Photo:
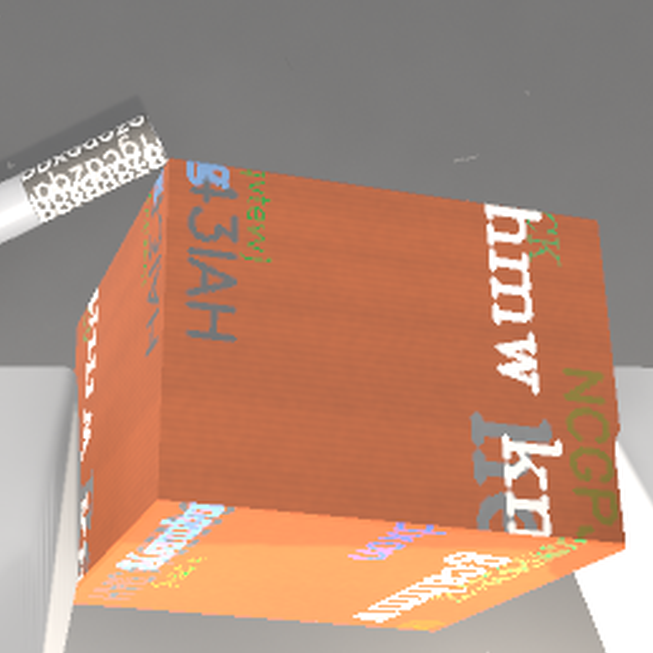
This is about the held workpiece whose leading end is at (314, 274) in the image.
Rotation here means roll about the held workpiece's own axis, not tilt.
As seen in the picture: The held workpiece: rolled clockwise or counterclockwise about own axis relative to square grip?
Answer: Clockwise
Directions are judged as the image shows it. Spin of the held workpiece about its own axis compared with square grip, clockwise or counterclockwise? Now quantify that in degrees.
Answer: 17° clockwise
